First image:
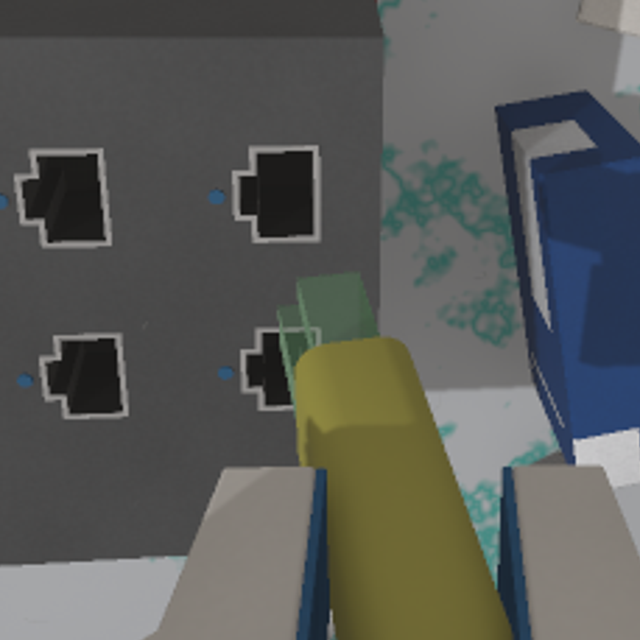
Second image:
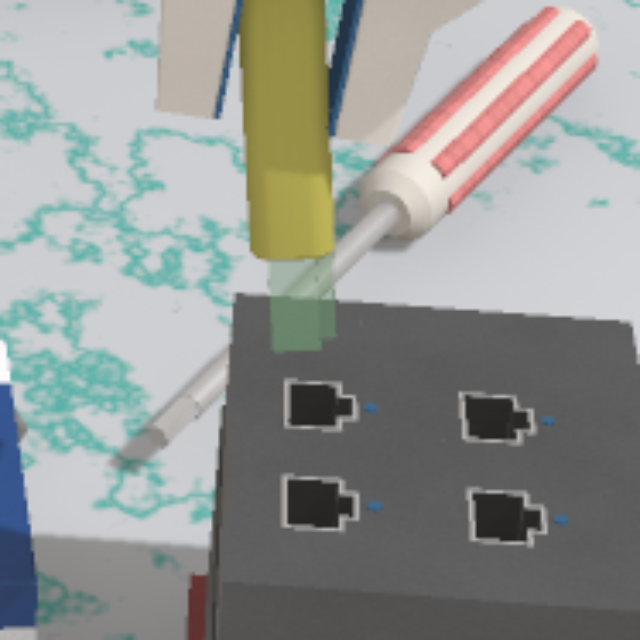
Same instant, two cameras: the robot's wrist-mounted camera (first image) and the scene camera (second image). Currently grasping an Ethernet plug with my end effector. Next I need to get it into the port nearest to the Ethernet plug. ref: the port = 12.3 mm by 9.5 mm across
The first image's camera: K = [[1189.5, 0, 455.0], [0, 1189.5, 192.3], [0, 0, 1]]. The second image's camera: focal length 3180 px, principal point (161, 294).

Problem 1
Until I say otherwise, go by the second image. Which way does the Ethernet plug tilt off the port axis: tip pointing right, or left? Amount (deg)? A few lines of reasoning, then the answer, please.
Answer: Tip at (295, 332)
30 mm back along its center line: (287, 135)
If it were straight, that would be at (314, 138)
The difference has a component of 27.7 px left
At about 7.51 px/mm, that's 27.7 / 7.51 = 3.7 mm
Its rear end leans asin(3.7 / 30) = 7° that way, so its tip points right
Answer: 7° right
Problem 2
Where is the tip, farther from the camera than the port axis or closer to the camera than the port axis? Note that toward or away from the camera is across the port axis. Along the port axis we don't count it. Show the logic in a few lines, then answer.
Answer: The second image: tip at (295, 332), port at (313, 503)
The first image: tip at (329, 318), port at (285, 194)
Let g be the gap along the axis, d the offset away from the second image's camera, and s the offset to the right in the second image
s ≈ -4.7 mm
In the second image it looks 23.2 mm out along the axis: 0.84 g + 0.54 d = 23.2
In the first image it looks 13.6 mm out along the axis: 0.45 g + 0.89 d - 0.03 s = 13.6
Solving: g = 26.5 mm, d = 1.7 mm
Answer: farther
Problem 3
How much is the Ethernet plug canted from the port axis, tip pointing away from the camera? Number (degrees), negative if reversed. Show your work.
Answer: If it were straight, the Ethernet plug would be seen about 60° from end-on
It's seen about 62° from end-on
Its rear end leans 62 - 60 = 2° farther from the camera, so its tip points closer to the camera
Answer: -2
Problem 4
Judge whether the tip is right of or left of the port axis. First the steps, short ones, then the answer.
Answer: Tip at (295, 332), port at (313, 503)
Gap along the axis ≈ 26.6 mm
Pushed straight in, it lands at (280, 494)
Its miss has a component of 33.5 px left
Scale that way ≈ 7.07 px/mm
Offset = 33.5 / 7.07 = 4.7 mm
Answer: left
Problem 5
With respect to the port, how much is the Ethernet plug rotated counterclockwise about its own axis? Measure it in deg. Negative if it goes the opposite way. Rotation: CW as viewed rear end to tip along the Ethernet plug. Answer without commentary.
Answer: 1
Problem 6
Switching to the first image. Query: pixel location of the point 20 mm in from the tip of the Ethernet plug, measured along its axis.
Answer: (362, 436)
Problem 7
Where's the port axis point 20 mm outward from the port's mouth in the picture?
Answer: (285, 274)
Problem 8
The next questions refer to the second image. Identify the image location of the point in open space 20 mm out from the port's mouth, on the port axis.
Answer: (325, 382)
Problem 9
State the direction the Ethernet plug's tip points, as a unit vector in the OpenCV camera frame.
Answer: [0.06, 0.89, 0.46]
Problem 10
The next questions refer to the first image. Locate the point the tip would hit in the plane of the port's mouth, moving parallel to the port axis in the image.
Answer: (321, 206)
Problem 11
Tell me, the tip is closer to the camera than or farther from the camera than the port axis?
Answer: farther
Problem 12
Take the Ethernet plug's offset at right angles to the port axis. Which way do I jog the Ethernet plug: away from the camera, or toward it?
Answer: toward
